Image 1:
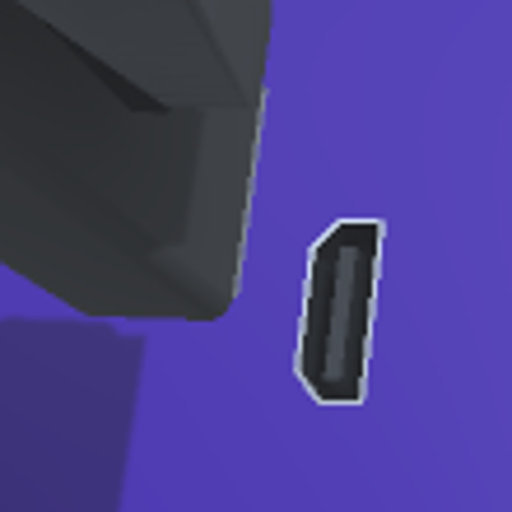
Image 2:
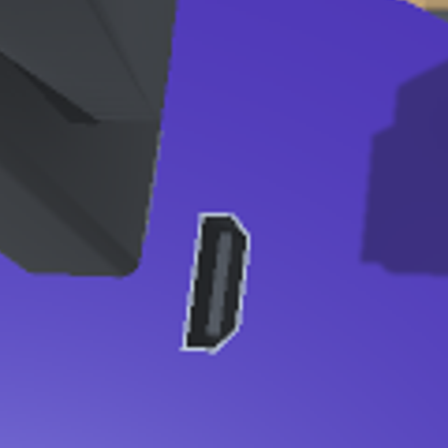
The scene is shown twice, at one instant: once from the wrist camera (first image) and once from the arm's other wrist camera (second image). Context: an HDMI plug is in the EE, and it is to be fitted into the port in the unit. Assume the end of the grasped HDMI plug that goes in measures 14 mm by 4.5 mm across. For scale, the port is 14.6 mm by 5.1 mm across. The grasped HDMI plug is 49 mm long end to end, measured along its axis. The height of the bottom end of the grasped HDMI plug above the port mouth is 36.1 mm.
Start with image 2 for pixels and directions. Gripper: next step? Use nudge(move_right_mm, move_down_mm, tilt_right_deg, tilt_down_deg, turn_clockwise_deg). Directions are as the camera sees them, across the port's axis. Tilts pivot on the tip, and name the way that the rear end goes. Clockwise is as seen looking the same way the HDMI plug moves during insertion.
nudge(0.0, 0.1, 0, 0, 0)

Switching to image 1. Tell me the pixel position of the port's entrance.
(338, 310)

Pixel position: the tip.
(219, 191)

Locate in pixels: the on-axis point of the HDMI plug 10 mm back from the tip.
(173, 146)

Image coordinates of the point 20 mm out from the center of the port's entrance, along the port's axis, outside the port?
(279, 250)

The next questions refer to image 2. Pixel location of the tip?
(128, 184)

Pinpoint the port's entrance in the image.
(218, 281)

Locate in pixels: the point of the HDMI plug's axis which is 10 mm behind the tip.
(96, 148)

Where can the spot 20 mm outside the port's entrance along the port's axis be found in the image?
(173, 233)

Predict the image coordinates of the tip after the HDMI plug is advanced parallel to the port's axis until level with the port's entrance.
(218, 280)

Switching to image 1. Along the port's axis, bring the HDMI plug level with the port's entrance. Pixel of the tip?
(338, 311)
